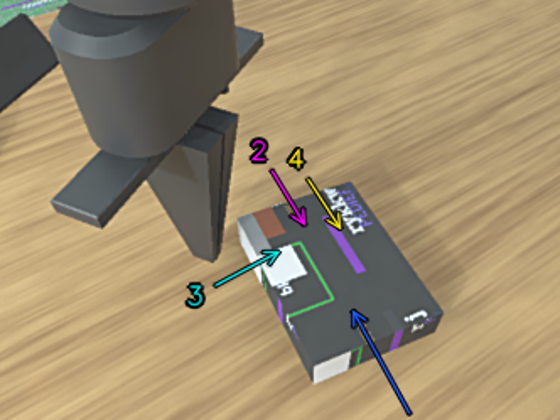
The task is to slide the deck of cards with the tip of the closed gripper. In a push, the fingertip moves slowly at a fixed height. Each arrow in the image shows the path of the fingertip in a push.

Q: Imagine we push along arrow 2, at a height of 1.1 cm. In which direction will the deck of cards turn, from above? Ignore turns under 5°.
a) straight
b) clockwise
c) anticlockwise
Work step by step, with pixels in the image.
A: The push goes from (271, 170) to (304, 223).
In the image, it goes mostly down.
The center of mass is at (333, 273).
The push's line passes through the center of mass.
Pushing down, through the center of mass, slides it with almost no turn.
Answer: a
